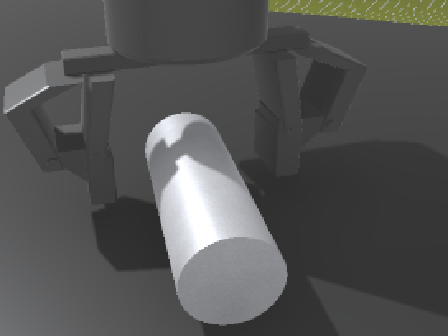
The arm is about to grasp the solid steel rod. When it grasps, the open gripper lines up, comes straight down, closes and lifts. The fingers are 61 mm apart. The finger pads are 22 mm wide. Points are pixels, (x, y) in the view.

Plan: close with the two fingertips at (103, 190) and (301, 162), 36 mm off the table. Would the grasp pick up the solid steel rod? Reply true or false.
false
